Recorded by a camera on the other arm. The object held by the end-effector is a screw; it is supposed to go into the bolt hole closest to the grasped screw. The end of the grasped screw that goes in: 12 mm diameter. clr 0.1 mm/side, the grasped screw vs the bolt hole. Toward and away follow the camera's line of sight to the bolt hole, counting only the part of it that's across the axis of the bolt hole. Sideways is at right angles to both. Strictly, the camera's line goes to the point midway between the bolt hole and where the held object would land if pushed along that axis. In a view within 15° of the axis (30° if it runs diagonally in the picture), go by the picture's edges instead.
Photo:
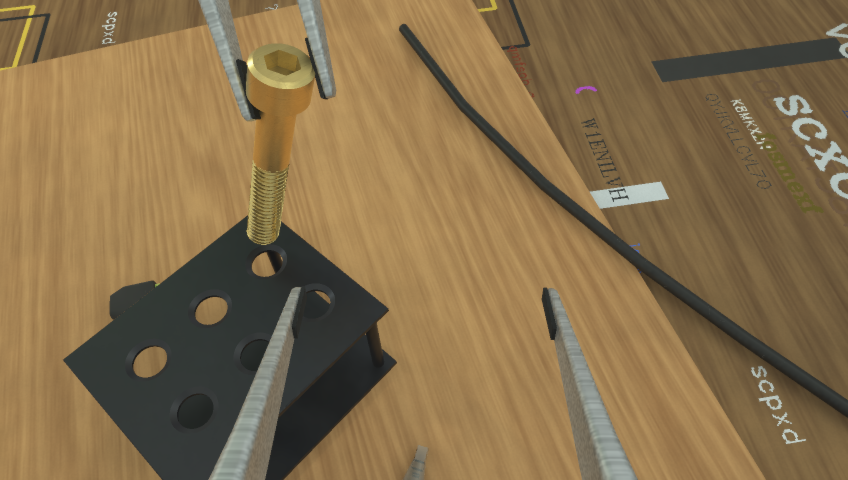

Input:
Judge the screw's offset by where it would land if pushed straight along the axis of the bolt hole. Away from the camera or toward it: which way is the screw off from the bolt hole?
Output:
away

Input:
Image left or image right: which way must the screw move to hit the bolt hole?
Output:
Image left

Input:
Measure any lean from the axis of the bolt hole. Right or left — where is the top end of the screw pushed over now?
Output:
It is pushed over to the right.

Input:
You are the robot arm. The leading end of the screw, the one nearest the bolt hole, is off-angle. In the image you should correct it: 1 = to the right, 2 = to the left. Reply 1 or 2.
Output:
1
